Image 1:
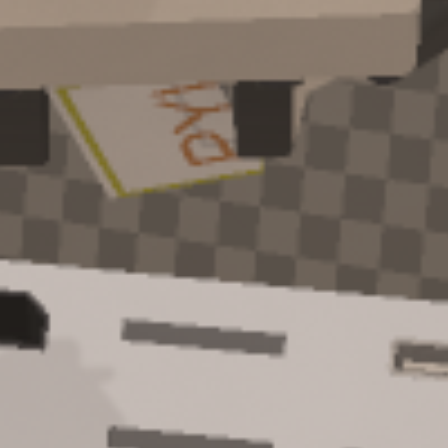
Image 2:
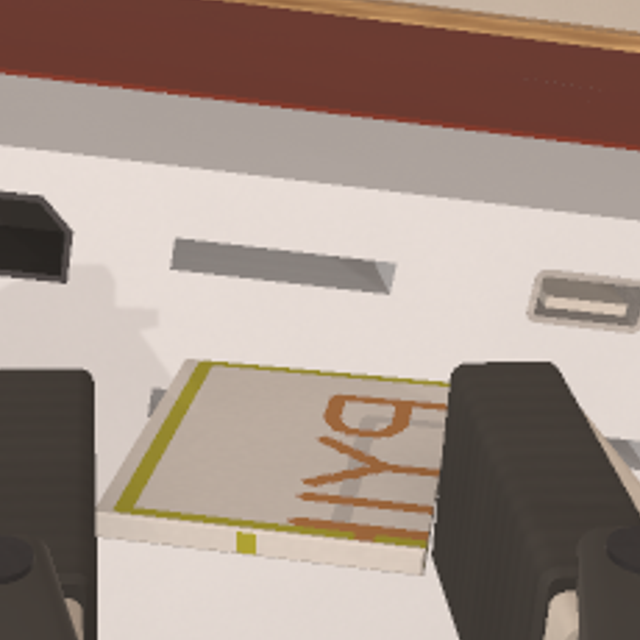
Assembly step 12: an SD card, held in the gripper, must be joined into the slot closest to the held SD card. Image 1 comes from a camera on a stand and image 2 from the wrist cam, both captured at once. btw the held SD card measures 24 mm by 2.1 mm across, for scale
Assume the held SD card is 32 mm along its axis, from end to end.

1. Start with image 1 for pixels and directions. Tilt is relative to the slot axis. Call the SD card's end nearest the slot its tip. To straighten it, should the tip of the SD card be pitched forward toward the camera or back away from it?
The tip should be pitched back away from the camera.
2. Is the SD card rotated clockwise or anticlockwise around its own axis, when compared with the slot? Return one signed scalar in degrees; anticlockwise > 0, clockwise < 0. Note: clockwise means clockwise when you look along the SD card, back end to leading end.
+8
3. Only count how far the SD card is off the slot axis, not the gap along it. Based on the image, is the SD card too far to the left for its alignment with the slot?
Yes
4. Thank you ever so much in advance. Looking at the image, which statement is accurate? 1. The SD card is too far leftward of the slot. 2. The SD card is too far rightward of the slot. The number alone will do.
1
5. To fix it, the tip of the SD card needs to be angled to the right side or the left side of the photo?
It needs to be angled to the left side.
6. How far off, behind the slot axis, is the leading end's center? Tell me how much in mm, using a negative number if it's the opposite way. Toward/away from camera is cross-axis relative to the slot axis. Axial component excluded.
+5
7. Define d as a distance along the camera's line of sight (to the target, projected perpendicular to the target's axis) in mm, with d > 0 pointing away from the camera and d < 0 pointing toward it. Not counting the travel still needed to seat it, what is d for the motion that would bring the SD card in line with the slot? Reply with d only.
-5
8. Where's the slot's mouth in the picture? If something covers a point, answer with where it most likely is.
[203, 337]
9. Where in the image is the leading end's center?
[187, 180]
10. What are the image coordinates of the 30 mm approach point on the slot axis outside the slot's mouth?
[202, 246]
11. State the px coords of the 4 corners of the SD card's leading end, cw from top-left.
[110, 187], [264, 160], [265, 172], [110, 199]
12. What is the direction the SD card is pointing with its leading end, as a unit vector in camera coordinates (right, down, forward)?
[0.35, 0.51, 0.78]
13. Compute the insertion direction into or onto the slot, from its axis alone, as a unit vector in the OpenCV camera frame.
[0.09, 0.50, 0.86]
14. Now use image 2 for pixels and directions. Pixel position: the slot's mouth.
[283, 266]
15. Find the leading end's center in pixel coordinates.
[317, 380]
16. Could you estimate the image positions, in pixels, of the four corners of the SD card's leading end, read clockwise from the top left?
[186, 357], [454, 382], [452, 404], [186, 379]
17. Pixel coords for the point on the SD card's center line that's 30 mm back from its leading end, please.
[259, 531]
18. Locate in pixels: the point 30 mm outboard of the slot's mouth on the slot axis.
[318, 374]
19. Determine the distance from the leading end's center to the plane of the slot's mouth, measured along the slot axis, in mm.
42 mm
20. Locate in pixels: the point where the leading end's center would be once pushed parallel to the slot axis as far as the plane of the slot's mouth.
[267, 226]
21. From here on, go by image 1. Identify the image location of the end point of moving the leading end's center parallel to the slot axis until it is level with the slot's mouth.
[189, 310]
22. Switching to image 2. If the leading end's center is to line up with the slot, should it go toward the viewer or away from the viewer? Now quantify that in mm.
Away, 5 mm
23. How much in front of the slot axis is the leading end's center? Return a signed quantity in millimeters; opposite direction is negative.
+5
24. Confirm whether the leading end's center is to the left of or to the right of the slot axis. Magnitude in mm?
0 mm
